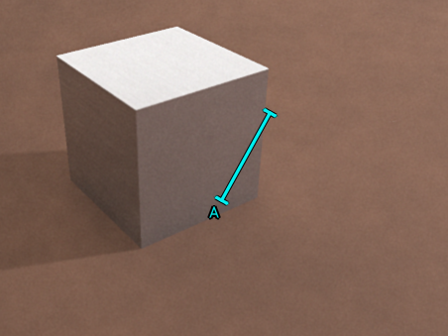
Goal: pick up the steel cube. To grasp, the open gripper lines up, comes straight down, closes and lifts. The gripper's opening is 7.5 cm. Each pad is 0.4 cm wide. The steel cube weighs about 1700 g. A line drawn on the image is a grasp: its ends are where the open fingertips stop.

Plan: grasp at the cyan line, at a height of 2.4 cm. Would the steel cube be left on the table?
Yes
